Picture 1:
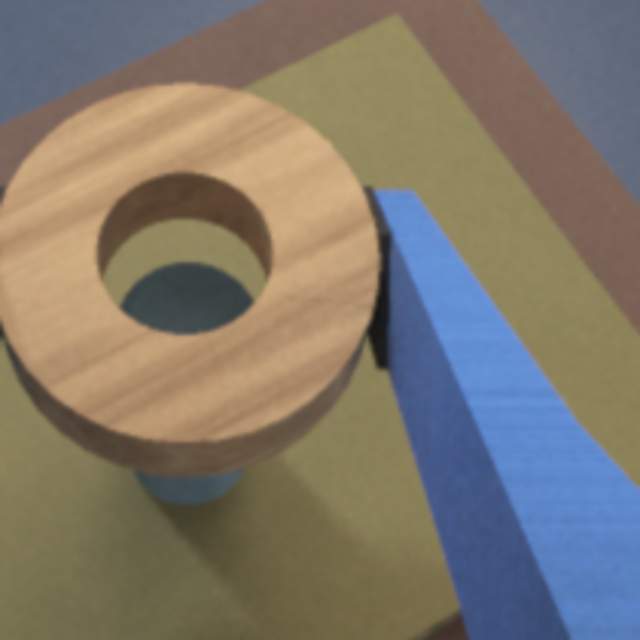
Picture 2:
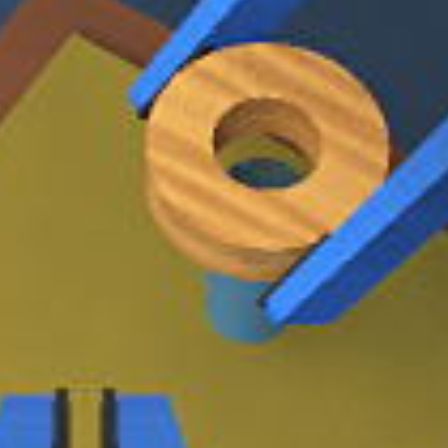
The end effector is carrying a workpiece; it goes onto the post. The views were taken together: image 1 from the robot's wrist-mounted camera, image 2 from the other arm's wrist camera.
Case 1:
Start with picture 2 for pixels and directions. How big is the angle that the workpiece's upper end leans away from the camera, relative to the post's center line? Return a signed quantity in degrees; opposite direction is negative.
0

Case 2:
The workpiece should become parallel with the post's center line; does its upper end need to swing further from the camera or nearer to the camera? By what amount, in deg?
0°
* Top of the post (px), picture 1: [188, 323]
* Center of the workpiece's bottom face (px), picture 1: [184, 295]
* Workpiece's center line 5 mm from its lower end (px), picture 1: [184, 271]
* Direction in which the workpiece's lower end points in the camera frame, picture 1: [0.00, 0.56, 0.83]
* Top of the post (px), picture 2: [263, 193]
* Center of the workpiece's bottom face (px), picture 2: [263, 178]
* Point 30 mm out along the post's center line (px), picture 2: [279, 68]
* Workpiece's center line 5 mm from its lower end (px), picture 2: [265, 159]
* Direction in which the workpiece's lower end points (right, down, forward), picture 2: [0.00, 0.54, 0.84]
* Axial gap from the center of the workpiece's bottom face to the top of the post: 4.7 mm
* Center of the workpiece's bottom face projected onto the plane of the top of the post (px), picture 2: [260, 196]
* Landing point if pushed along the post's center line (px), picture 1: [184, 317]
